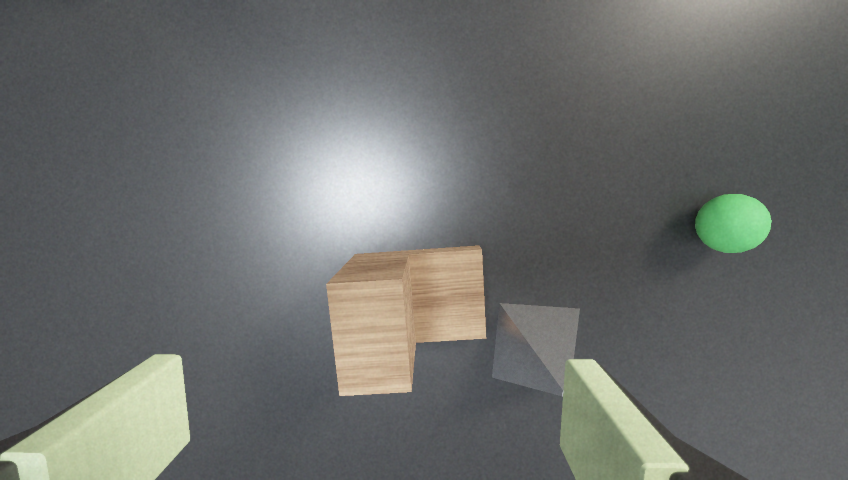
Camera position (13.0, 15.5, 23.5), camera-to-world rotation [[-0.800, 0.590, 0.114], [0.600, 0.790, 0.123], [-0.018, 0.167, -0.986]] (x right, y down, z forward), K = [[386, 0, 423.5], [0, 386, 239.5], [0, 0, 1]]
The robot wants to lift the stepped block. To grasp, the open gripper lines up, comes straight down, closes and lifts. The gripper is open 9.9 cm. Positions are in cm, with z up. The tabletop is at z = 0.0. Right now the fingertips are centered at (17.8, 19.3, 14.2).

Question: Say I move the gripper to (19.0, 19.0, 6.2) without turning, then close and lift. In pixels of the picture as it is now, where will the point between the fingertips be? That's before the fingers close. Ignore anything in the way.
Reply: (373, 311)

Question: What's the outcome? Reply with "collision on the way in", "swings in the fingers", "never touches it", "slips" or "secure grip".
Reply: secure grip

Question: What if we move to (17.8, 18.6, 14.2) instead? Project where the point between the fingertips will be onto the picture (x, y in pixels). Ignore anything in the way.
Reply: (355, 380)

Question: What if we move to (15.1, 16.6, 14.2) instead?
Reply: (388, 258)

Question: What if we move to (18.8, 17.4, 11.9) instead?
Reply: (321, 331)

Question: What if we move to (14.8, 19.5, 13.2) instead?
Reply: (465, 325)

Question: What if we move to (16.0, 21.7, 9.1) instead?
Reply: (464, 346)

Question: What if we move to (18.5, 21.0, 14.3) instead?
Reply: (388, 466)

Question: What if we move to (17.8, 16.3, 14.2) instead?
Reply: (299, 313)
